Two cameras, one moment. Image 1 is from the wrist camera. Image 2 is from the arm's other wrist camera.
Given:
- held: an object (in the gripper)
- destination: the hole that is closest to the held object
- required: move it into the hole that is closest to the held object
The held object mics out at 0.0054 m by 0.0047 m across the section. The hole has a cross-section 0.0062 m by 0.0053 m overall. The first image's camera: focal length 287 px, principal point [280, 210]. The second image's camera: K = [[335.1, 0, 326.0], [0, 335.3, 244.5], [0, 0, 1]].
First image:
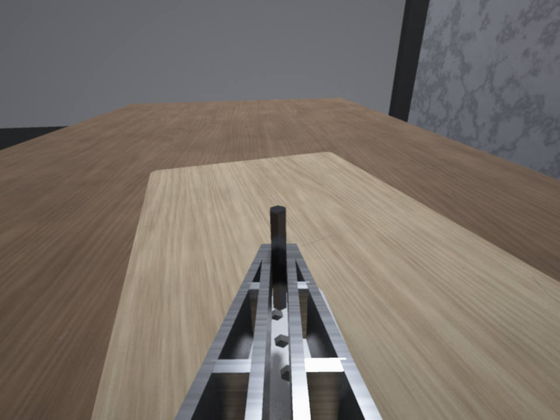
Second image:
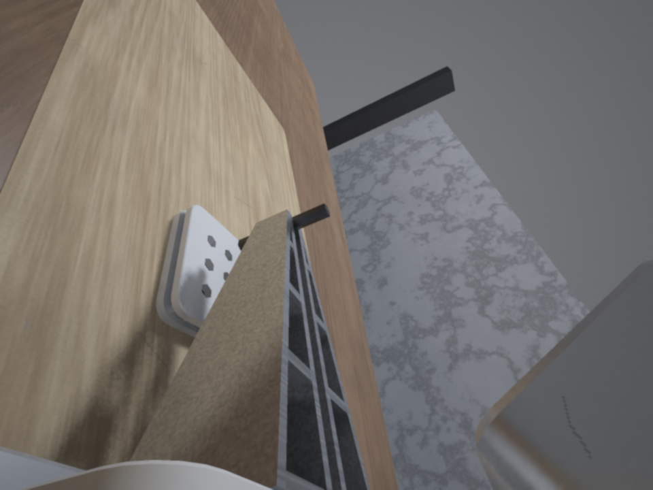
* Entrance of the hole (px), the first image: [281, 340]
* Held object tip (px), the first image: [280, 305]
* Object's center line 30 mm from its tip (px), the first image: [278, 232]
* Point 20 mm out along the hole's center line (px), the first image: [281, 300]
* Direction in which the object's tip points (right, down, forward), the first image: [0.02, 0.89, 0.46]
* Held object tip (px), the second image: [240, 246]
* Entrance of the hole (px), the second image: [209, 264]
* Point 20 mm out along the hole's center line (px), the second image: [251, 246]
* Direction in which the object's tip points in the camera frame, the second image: [-0.90, 0.36, 0.23]
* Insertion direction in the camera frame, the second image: [-0.90, 0.36, 0.23]
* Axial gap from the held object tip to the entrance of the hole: 15 mm
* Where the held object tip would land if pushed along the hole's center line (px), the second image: [209, 259]
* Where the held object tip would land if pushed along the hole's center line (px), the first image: [280, 335]
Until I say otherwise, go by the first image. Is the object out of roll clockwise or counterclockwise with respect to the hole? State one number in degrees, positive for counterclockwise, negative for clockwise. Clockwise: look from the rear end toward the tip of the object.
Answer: -10
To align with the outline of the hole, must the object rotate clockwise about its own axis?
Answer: No
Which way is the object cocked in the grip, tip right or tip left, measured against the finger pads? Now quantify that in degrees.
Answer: 0°
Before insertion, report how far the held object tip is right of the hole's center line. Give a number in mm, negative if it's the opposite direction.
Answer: 0
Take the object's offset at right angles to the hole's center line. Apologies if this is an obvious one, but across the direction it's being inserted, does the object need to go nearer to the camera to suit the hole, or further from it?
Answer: nearer
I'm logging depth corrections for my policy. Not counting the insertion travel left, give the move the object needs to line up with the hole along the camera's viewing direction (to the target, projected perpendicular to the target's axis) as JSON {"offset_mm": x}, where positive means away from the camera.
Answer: {"offset_mm": -3}
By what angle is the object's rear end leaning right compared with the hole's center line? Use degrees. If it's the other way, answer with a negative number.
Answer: 0
